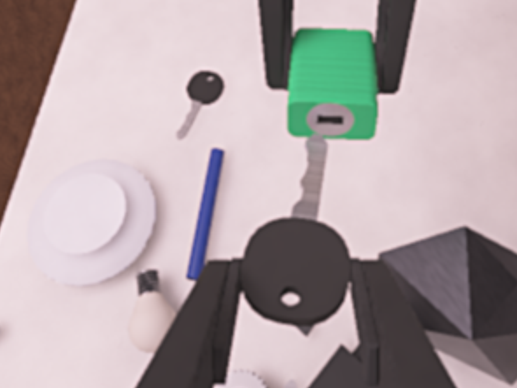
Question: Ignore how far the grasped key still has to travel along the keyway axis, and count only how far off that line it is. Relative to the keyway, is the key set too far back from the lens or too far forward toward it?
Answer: Too far back from the lens, 4 mm.

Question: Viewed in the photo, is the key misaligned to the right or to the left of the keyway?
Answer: Left

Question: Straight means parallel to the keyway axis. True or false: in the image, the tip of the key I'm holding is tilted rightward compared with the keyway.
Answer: True
